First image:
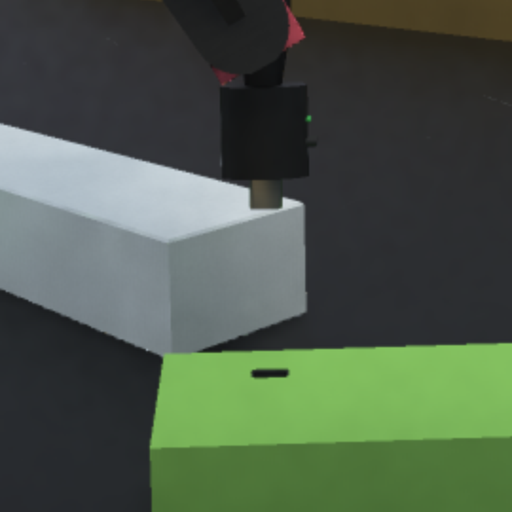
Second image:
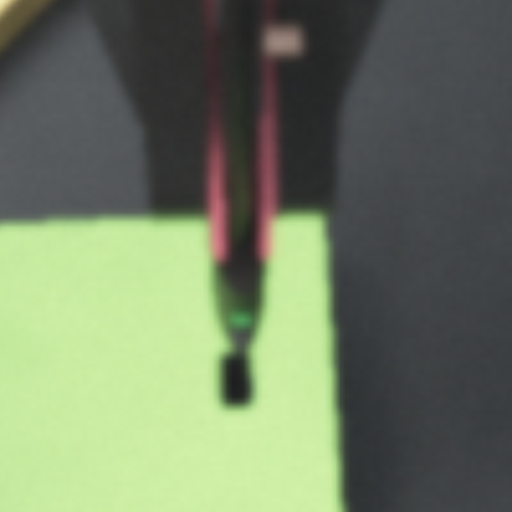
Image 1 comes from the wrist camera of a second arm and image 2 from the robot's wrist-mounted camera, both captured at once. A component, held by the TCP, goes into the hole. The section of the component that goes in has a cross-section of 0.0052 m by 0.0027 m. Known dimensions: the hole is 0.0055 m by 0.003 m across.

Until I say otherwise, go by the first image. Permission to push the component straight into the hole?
Yes. It's lined up and straight, so slide it straight in.
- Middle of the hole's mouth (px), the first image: (270, 373)
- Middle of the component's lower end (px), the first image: (266, 207)
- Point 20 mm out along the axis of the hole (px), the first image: (267, 251)
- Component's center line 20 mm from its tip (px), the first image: (263, 81)
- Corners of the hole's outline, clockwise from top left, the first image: (252, 370), (287, 369), (287, 376), (252, 377)
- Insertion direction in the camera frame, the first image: [0.02, 0.99, 0.13]
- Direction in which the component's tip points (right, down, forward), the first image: [0.02, 0.99, 0.13]
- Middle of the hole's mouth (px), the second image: (236, 379)
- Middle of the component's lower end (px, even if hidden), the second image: (237, 292)
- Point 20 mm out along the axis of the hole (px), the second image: (237, 318)
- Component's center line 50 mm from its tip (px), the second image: (242, 34)
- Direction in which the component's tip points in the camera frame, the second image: [0.01, 0.15, 0.99]
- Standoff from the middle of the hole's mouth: 27 mm
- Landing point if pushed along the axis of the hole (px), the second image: (236, 379)
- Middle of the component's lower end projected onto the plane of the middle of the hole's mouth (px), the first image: (270, 373)
